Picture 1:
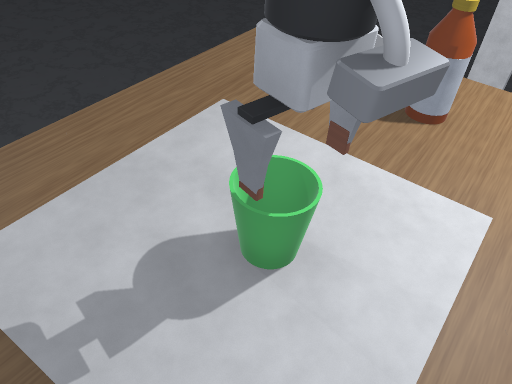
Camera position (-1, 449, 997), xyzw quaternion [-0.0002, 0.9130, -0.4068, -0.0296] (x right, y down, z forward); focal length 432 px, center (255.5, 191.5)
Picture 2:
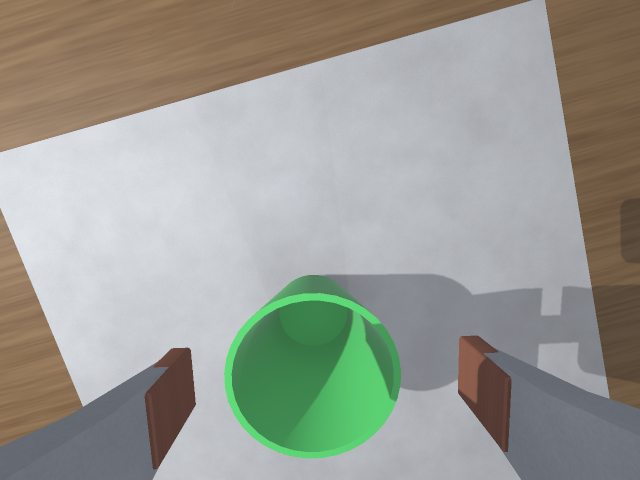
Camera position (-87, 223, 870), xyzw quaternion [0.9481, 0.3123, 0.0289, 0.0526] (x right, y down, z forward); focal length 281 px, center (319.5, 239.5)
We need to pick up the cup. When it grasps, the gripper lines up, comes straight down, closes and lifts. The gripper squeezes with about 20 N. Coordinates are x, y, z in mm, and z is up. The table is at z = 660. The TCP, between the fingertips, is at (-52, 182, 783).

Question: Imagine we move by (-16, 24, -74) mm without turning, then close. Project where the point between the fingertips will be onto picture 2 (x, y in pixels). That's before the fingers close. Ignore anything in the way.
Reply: (324, 250)

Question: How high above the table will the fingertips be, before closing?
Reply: 49 mm

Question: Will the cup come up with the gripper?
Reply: No.

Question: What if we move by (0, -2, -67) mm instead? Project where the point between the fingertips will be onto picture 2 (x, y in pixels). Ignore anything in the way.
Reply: (318, 305)

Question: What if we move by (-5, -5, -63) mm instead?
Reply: (309, 306)
